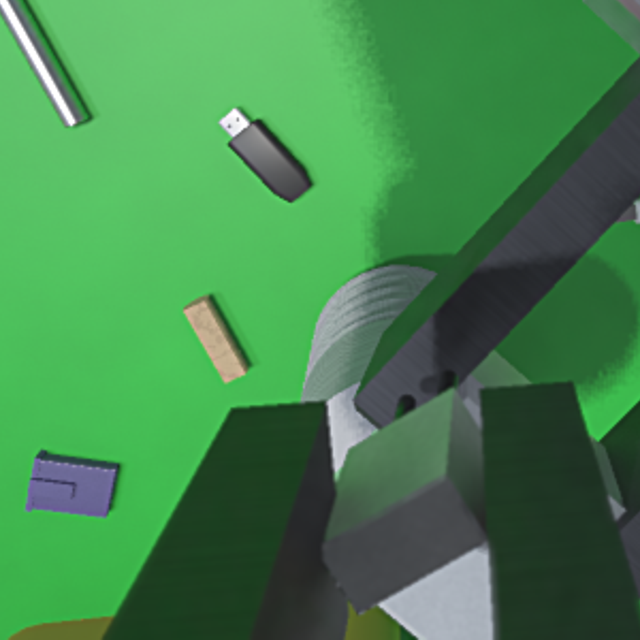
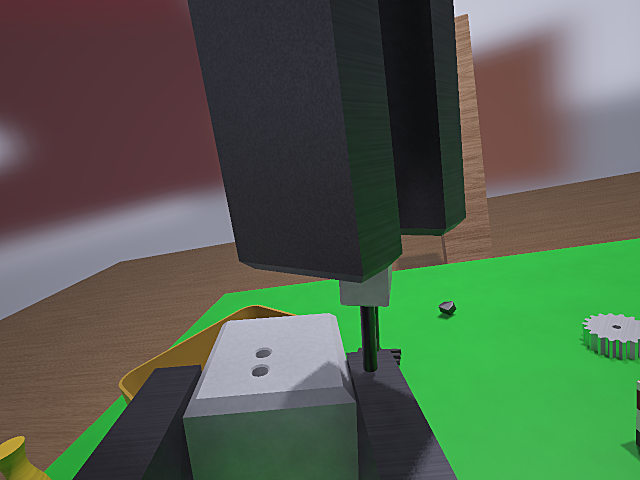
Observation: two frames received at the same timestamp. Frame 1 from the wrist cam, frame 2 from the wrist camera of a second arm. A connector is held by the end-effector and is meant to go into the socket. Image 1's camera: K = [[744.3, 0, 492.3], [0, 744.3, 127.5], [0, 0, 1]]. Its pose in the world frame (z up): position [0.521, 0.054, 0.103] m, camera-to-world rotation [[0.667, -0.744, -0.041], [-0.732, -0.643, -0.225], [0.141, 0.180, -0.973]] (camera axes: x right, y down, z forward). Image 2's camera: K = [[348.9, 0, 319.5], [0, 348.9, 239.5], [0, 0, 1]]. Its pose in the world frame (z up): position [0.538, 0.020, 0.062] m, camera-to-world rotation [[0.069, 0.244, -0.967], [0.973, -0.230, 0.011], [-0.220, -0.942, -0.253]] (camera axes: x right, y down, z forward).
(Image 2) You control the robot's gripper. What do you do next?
Roll the connector 17° counterclockwise, as seen from its tail end. Shift the connector 17 mm left and 7 mm to the far side. Then guide it straight in.

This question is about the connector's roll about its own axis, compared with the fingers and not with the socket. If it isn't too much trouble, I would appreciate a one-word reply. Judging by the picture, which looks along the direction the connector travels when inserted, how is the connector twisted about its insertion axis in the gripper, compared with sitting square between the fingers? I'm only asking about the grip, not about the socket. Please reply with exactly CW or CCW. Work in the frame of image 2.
CCW
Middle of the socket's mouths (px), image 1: [502, 523]
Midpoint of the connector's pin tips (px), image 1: [427, 391]
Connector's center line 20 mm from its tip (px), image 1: [407, 507]
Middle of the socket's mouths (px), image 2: [261, 361]
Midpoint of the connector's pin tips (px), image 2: [371, 358]
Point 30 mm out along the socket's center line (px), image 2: [242, 178]
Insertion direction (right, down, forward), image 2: [0.05, 0.97, 0.25]
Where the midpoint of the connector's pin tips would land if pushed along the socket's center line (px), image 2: [372, 378]
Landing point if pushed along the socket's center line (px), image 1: [430, 377]

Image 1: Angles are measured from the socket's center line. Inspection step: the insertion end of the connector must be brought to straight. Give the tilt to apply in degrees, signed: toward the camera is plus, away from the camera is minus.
-2°
